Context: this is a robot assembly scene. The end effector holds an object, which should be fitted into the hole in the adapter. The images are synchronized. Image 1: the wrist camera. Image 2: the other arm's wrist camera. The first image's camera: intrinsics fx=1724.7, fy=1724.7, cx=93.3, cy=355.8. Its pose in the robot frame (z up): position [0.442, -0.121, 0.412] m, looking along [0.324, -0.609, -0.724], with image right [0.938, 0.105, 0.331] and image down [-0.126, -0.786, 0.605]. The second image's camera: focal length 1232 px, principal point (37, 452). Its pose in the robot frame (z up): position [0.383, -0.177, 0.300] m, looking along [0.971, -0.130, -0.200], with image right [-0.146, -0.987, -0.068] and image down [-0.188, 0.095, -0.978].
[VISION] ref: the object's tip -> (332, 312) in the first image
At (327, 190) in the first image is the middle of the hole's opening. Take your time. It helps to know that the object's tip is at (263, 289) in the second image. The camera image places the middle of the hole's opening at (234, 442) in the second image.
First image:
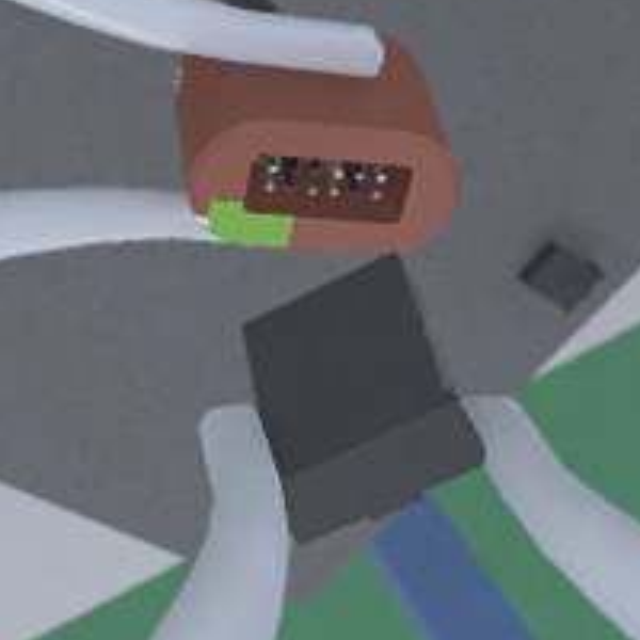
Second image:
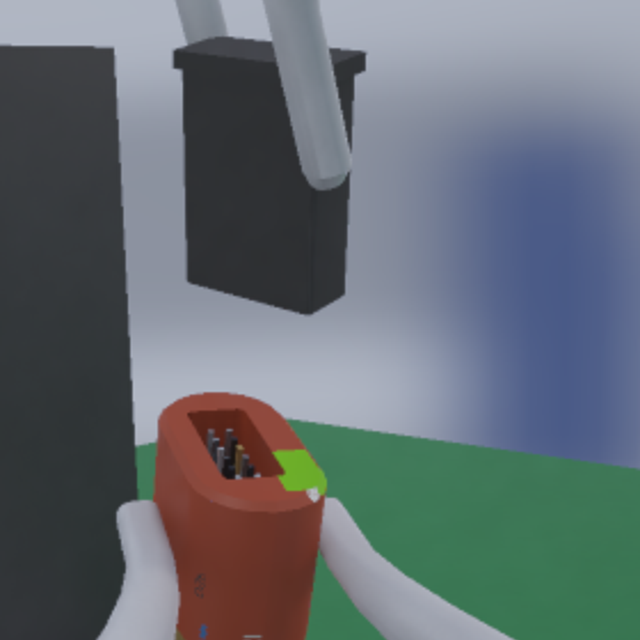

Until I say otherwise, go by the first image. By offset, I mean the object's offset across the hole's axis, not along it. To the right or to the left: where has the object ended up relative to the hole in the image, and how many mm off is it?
To the left, 3 mm
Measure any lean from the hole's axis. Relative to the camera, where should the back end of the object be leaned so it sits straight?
Away from the camera
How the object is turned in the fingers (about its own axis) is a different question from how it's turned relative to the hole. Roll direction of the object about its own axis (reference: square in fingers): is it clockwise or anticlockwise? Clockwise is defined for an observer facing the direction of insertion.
anticlockwise
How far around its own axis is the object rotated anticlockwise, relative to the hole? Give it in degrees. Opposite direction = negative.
36
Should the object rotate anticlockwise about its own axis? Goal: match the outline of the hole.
no
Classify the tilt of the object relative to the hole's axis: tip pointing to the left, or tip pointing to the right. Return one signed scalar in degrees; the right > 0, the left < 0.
-1
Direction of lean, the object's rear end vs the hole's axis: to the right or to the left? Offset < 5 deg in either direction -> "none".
none
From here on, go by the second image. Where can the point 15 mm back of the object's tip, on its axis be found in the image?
(265, 164)
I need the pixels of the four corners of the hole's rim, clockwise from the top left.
(185, 411), (243, 408), (287, 475), (223, 479)
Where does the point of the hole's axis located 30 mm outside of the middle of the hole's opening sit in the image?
(255, 213)
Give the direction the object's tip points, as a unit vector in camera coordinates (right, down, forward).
[0.08, 0.87, 0.50]
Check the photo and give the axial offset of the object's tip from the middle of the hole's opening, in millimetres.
22
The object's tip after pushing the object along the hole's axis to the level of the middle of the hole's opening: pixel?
(247, 450)
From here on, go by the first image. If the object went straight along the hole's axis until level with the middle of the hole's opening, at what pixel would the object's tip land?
(305, 195)
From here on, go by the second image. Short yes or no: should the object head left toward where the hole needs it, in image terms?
Yes
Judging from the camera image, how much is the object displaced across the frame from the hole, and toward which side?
2 mm toward the right
